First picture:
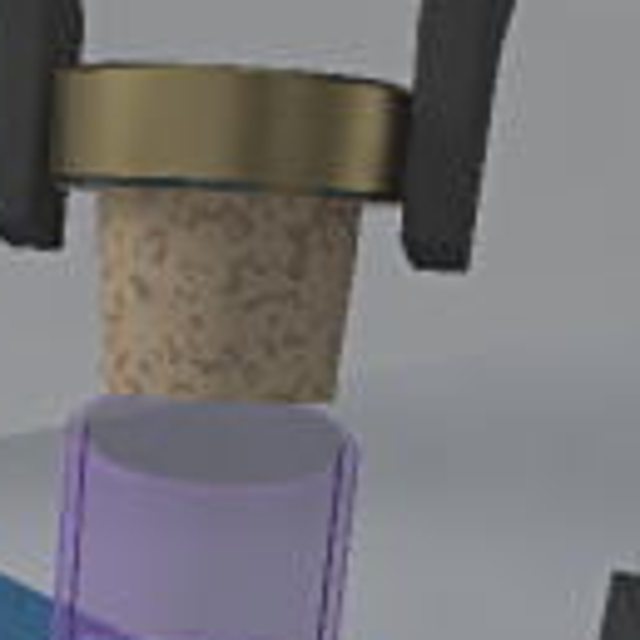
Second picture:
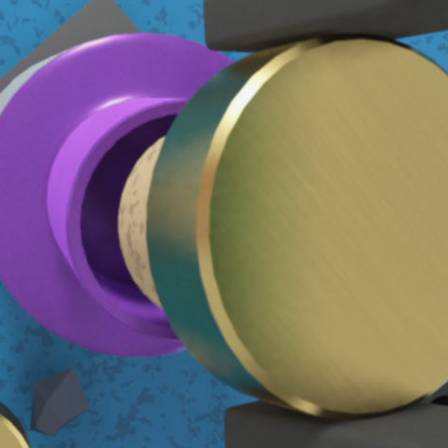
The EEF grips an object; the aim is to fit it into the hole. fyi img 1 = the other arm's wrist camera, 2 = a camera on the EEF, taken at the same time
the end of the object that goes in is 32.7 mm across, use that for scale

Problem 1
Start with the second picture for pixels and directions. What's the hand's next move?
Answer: Swing the object's tail end 17 deg left and 5 deg toward the bottom of the picture, pivoting on its leading end. Shift the object 0.20 cm left. Then slide it straight in.
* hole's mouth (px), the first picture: (213, 434)
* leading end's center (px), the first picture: (218, 395)
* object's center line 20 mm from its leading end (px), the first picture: (227, 238)
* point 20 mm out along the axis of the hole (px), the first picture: (227, 284)
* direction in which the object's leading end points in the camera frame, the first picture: [-0.06, 1.00, 0.04]
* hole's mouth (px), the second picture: (189, 221)
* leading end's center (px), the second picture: (208, 222)
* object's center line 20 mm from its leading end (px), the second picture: (281, 224)
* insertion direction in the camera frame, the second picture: [-0.24, -0.07, 0.97]
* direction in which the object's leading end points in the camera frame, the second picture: [-0.51, 0.03, 0.86]
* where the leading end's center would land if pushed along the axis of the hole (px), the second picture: (202, 219)
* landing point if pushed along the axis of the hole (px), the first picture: (215, 429)
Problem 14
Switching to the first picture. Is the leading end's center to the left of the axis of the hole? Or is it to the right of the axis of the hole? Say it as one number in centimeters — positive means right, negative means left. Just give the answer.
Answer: +0.02
